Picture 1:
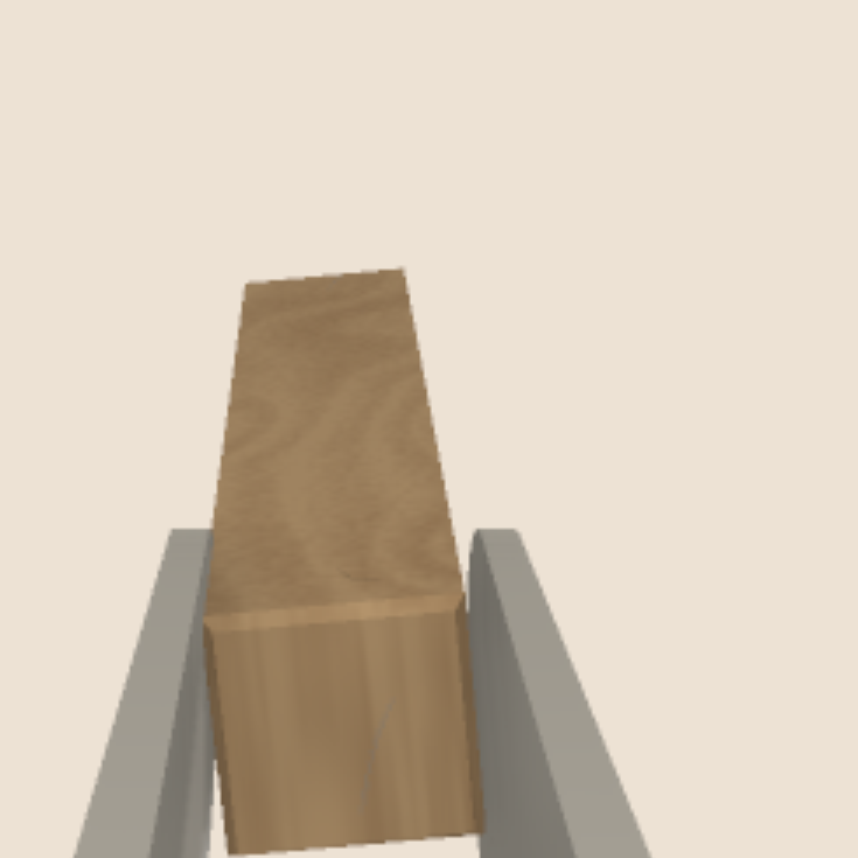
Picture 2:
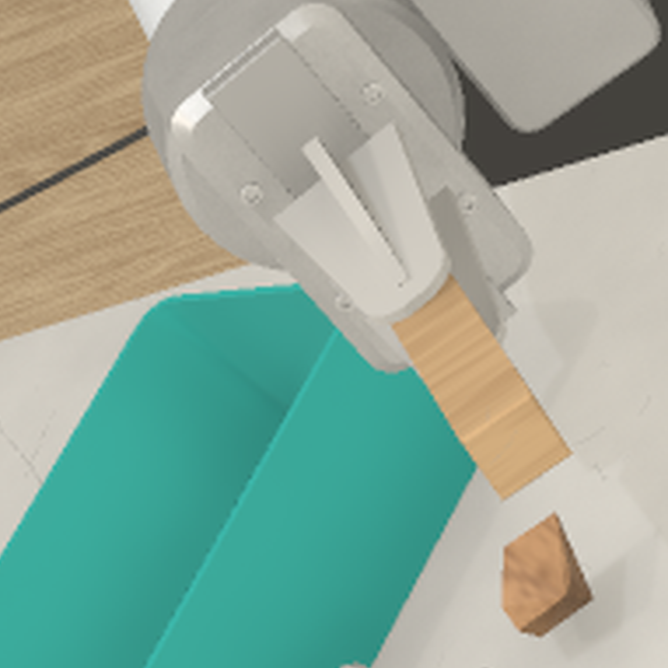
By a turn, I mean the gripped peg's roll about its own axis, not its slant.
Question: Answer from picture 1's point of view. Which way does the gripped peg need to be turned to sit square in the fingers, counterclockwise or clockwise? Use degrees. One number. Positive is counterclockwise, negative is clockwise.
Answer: -5.6
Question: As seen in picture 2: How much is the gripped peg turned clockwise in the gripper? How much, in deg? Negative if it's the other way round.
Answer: 5.6
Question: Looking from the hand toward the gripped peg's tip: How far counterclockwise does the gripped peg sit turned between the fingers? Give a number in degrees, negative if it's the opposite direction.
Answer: 5.6
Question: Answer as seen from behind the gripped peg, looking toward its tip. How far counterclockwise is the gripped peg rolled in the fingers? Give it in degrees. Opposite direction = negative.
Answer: 5.6
